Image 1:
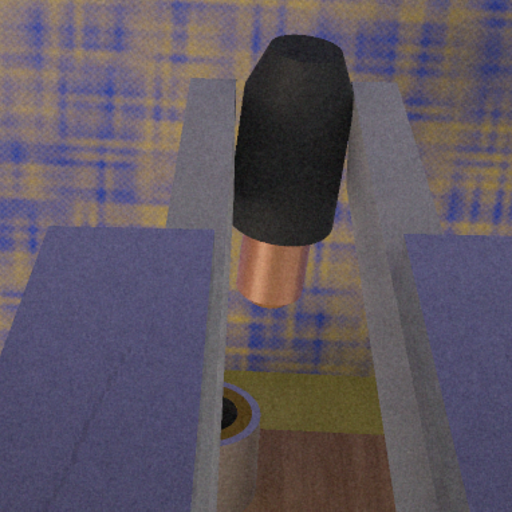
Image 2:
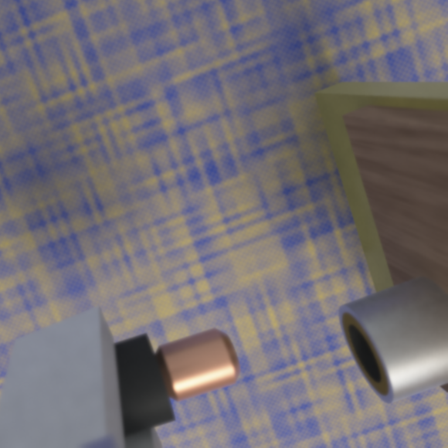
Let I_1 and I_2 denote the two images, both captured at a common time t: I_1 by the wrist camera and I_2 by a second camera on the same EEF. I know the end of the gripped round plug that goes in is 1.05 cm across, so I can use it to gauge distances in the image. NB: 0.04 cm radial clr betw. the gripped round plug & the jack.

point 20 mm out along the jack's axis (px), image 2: (261,390)
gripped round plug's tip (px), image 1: (267,295)
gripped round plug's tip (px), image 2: (232,352)
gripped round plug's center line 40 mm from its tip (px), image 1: (304,62)
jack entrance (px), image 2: (364,353)
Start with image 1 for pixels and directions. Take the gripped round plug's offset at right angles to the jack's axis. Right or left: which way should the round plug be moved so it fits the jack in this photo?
left
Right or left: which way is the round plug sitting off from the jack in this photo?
right
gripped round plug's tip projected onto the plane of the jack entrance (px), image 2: (350,309)
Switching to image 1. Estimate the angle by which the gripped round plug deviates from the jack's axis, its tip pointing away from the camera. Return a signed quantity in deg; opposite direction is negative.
3
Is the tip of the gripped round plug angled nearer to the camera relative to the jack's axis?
no
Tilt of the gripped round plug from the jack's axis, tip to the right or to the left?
left
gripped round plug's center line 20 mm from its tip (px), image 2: (129,385)
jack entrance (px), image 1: (203,411)
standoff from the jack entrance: 22.7 mm
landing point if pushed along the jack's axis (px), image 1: (259,415)
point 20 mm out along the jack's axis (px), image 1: (208,306)
